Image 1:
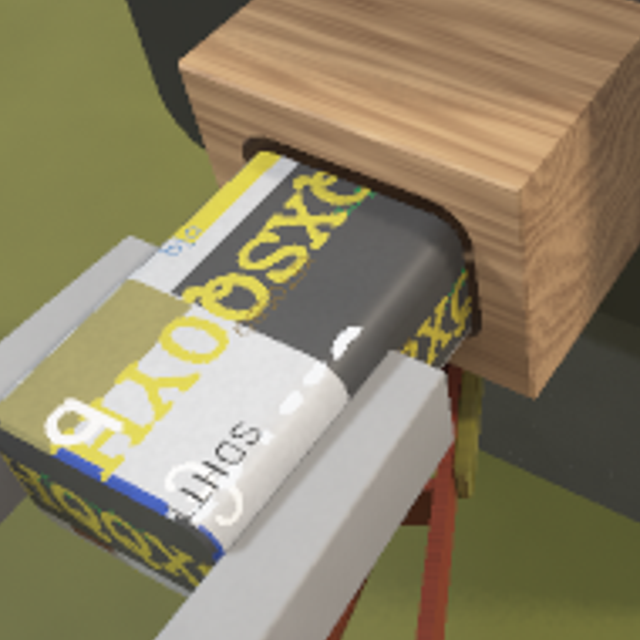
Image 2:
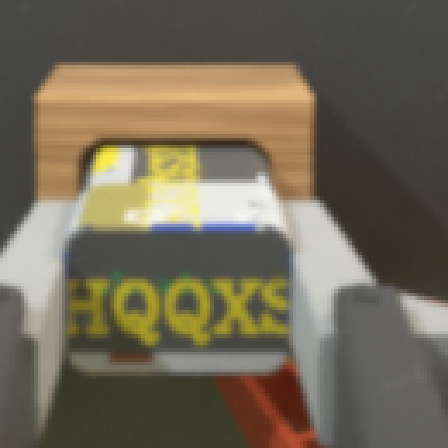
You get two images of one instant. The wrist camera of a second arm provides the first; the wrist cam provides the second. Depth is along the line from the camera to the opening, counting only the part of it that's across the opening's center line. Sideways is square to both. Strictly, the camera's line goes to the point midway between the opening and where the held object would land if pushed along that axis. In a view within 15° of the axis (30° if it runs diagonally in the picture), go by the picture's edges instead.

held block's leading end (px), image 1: (365, 241)
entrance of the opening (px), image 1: (362, 239)
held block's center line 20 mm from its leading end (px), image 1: (254, 368)
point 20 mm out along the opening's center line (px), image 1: (250, 365)
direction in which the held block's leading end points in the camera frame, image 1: [0.47, -0.65, 0.60]
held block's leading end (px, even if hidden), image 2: (178, 206)
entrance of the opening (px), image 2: (174, 207)
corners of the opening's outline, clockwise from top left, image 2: (76, 137), (273, 137), (271, 275), (78, 274)
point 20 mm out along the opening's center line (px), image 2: (174, 247)
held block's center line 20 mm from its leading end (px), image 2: (178, 247)
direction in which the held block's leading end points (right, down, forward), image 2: [0.00, -0.19, 0.98]
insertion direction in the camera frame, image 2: [0.00, -0.19, 0.98]
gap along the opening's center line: 0 mm
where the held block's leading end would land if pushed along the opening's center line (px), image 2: (178, 206)
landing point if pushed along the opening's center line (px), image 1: (366, 240)

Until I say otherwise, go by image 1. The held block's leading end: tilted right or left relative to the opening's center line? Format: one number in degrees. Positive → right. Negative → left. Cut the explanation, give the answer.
0

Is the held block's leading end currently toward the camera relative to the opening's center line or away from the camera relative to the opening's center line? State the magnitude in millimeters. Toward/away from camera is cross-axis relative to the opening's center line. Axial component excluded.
0 mm

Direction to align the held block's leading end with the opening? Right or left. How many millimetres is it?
0 mm

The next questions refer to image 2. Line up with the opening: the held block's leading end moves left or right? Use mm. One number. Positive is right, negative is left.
-1
